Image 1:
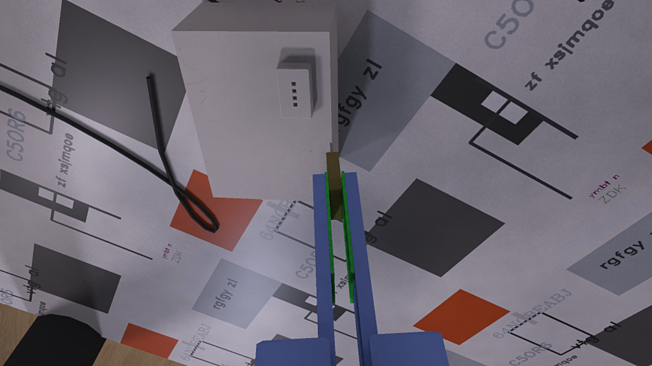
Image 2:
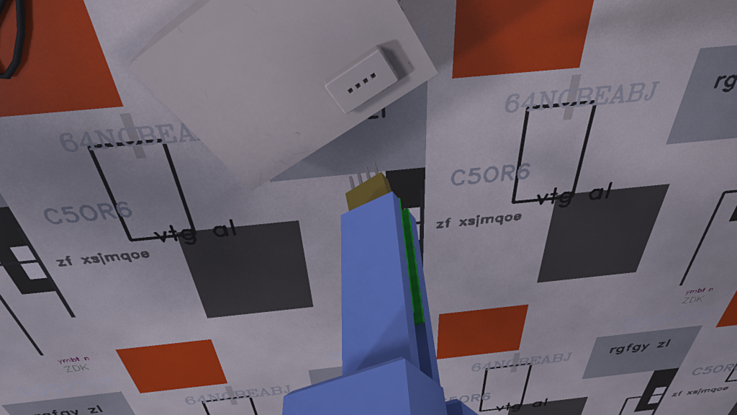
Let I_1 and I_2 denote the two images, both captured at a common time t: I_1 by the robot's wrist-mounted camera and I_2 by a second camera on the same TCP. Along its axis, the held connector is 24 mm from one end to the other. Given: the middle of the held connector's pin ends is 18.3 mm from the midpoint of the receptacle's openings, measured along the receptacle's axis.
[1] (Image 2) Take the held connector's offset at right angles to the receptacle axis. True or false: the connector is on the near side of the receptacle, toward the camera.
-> False
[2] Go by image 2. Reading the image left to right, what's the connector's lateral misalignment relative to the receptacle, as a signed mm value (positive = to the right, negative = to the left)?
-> -4.5 mm
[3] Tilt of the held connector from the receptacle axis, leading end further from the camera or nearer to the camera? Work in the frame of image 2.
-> nearer
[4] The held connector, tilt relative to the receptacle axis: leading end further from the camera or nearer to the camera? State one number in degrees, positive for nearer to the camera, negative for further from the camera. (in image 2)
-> +7
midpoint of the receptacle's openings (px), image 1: [294, 94]
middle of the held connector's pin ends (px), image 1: [331, 153]
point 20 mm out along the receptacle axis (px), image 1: [284, 125]
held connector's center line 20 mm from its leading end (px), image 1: [335, 195]
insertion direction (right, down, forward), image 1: [0.10, -0.63, 0.77]
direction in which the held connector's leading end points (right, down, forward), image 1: [-0.04, -0.62, 0.78]
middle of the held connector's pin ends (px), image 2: [362, 169]
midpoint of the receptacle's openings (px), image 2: [362, 83]
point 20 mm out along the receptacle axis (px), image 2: [369, 113]
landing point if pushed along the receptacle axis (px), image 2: [356, 138]
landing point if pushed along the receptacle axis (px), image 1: [335, 123]
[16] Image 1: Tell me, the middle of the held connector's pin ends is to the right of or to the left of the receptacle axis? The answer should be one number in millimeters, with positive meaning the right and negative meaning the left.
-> +15.7
